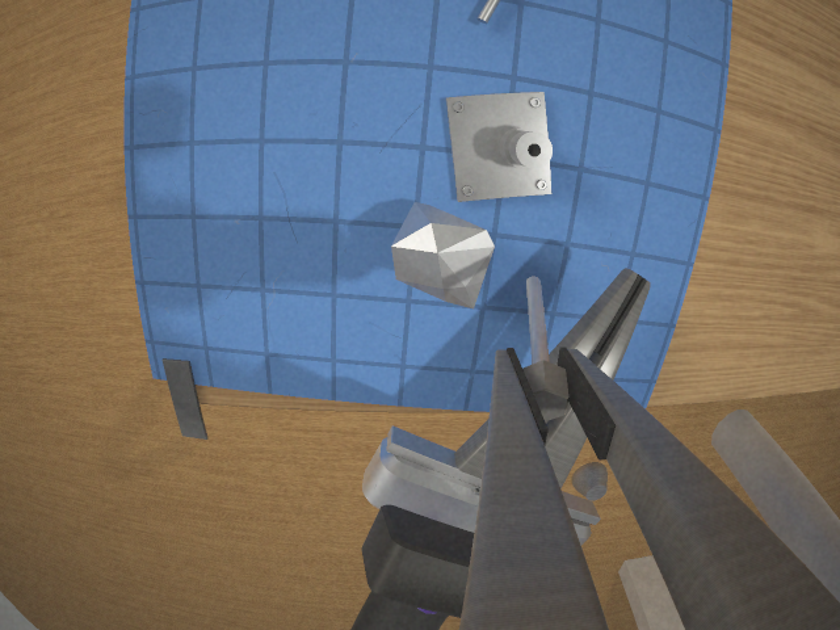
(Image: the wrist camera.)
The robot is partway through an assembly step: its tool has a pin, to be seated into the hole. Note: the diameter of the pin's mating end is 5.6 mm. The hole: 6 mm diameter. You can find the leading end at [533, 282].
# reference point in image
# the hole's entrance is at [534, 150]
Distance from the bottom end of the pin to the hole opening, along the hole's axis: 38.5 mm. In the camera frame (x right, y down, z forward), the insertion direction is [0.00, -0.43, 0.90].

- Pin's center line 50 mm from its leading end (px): [542, 382]
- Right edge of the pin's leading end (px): [540, 283]
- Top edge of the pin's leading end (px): [534, 276]
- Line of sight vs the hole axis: 15°
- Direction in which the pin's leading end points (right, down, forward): [0.14, -0.67, 0.73]
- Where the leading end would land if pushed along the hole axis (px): [513, 254]
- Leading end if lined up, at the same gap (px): [561, 155]

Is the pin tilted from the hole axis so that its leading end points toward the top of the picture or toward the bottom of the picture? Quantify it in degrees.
Up, 17°

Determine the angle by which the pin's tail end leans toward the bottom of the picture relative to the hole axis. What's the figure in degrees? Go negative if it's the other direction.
17

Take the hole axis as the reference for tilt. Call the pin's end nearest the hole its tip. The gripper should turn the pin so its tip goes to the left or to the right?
So the tip goes to the left.

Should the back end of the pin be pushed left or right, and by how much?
Right, 8°

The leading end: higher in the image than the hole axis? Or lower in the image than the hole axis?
Lower

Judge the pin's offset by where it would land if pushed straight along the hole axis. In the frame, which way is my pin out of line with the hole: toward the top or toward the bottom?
bottom
